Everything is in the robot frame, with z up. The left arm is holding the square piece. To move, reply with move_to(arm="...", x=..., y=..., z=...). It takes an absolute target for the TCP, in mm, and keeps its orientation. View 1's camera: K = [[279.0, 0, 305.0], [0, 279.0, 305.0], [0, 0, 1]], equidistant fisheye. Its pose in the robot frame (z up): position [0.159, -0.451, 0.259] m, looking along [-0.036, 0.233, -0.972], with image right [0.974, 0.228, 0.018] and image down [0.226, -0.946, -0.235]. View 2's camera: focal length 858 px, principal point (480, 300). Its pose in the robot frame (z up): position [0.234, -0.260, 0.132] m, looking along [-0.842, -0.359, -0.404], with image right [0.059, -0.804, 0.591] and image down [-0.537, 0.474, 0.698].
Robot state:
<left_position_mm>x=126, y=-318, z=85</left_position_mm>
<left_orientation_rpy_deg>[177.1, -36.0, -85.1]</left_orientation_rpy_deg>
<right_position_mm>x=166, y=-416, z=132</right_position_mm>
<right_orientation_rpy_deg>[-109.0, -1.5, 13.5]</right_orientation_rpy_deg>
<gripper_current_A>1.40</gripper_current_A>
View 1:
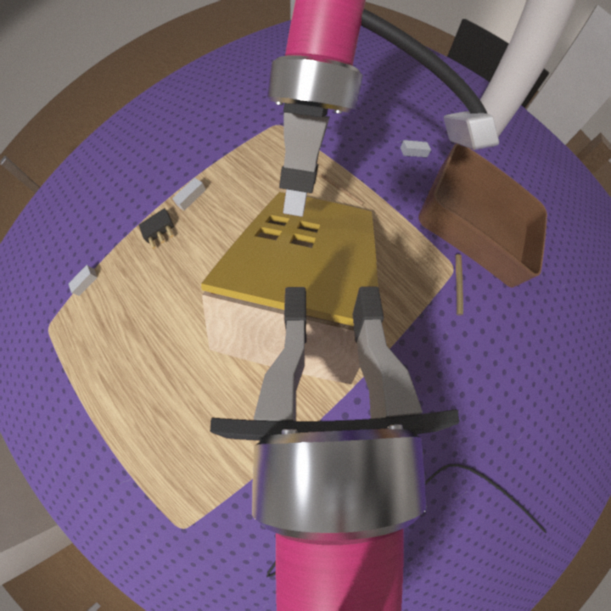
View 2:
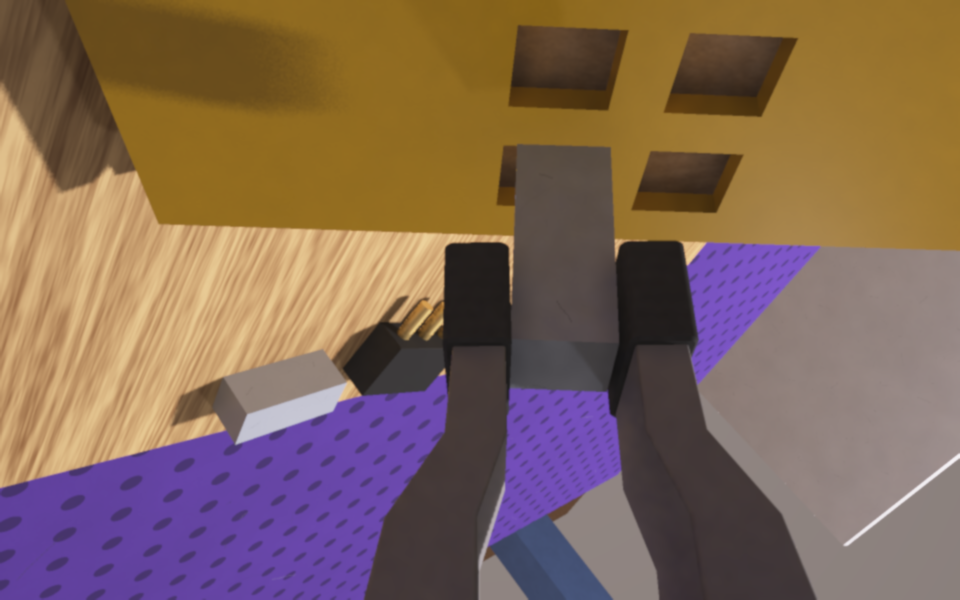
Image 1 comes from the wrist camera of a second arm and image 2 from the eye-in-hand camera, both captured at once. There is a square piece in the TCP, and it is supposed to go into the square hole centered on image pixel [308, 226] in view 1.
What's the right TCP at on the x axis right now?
166
